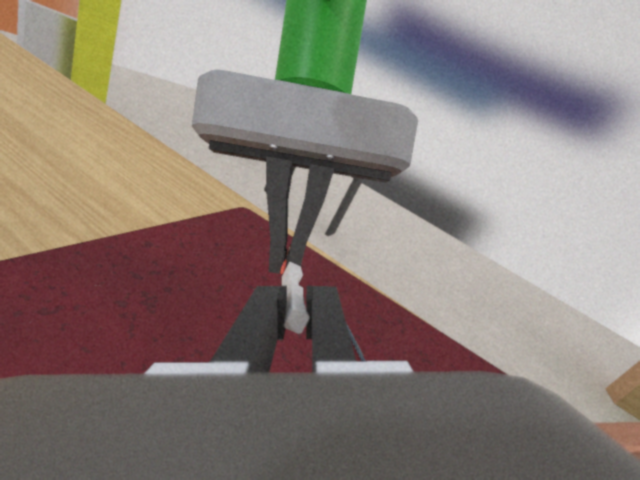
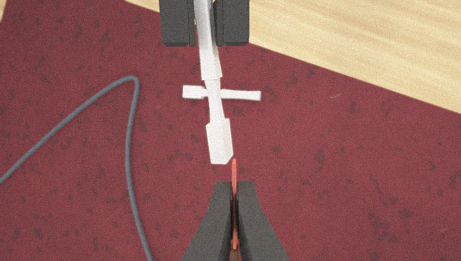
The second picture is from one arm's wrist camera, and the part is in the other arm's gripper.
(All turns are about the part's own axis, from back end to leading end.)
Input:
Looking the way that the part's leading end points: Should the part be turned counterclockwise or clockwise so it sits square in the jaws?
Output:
counterclockwise

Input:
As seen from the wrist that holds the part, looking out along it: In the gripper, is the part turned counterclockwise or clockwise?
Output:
clockwise

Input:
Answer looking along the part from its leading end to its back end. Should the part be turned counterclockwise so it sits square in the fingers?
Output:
no

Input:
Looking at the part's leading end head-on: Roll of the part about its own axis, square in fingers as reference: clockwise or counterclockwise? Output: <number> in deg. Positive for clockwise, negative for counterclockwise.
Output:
-26.4
